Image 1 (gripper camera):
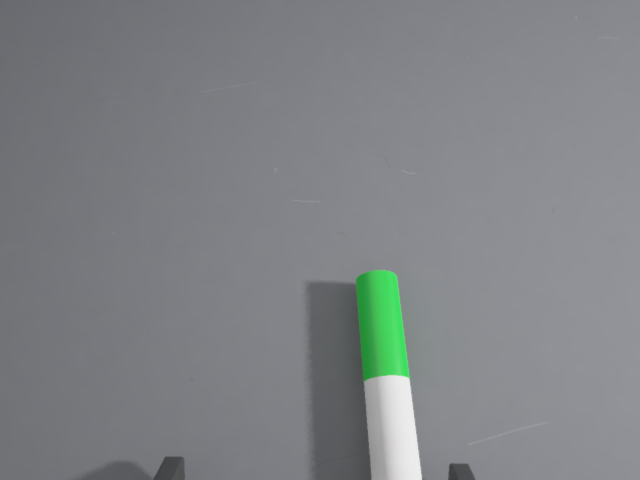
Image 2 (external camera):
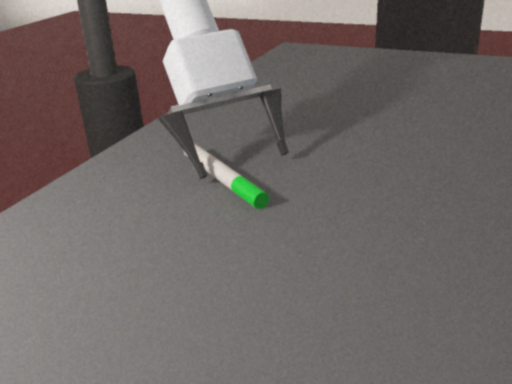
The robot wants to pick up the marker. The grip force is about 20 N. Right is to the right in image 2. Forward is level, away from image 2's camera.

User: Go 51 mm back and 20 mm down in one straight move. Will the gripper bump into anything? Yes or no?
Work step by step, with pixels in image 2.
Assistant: Path of the gripper's tip: (245, 165) to (245, 209)
Height above the table: 9 mm to -11 mm
After 18 mm, a finger hits the table at (199, 193).
Answer: Yes
